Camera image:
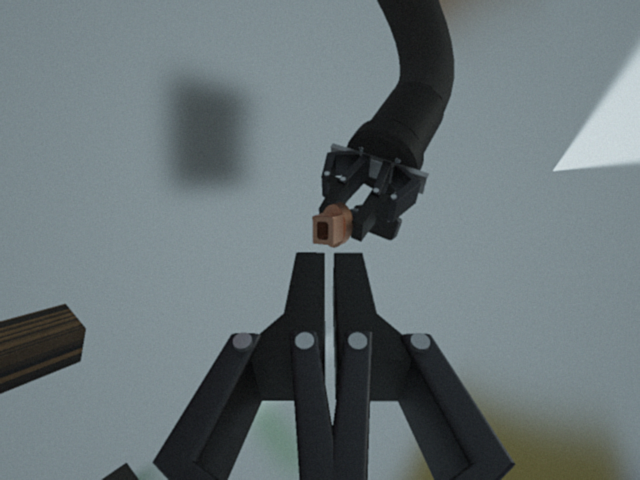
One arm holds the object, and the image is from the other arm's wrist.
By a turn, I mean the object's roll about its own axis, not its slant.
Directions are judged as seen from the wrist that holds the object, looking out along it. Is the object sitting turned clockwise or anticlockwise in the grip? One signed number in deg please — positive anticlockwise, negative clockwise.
-17
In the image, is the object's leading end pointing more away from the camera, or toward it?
Toward
